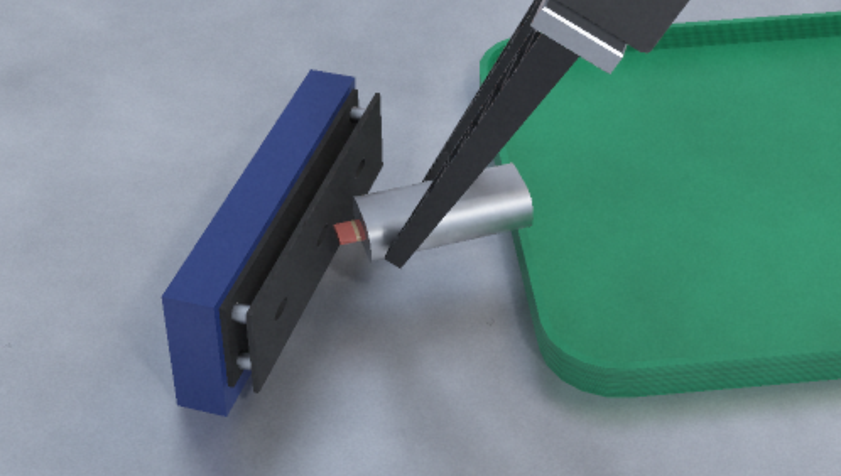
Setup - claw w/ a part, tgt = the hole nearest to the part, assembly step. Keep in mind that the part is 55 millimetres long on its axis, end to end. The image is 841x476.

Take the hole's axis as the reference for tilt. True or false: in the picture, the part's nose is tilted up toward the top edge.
False
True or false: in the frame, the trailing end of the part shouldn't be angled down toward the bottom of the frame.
False
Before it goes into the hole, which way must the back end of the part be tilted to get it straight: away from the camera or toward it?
The back end must be tilted 24.8° toward the camera.
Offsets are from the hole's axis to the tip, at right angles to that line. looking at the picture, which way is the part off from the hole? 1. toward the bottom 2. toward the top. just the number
2
